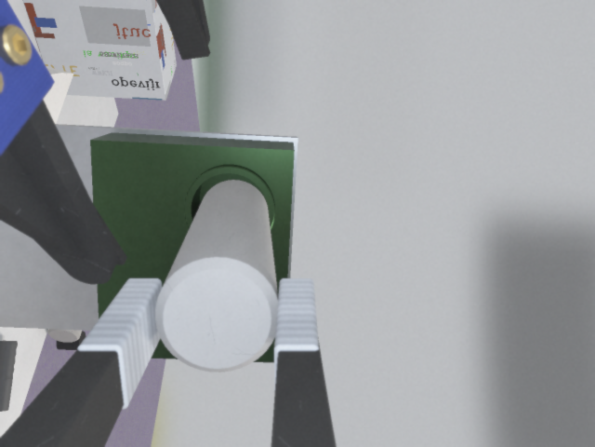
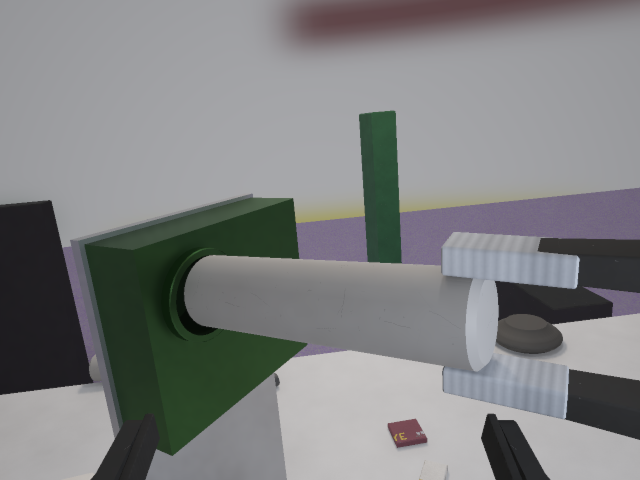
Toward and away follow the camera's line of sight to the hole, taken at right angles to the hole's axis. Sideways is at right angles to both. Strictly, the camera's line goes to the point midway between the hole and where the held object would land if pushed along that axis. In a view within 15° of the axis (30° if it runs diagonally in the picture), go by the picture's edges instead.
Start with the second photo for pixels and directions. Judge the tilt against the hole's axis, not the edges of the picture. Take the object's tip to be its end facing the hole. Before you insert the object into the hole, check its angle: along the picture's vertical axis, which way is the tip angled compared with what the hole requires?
Down

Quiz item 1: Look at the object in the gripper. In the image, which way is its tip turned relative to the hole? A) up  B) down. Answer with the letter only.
B

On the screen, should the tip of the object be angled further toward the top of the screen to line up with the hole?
Yes

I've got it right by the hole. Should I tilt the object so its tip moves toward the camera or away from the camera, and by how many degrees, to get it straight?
Tip toward the camera, 3°

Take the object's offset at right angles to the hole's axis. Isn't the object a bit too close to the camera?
Yes

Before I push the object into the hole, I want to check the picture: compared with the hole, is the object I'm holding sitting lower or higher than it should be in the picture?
higher

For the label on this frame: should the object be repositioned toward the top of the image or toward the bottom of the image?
Bottom

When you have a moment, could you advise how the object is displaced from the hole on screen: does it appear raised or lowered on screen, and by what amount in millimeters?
Raised, 2 mm
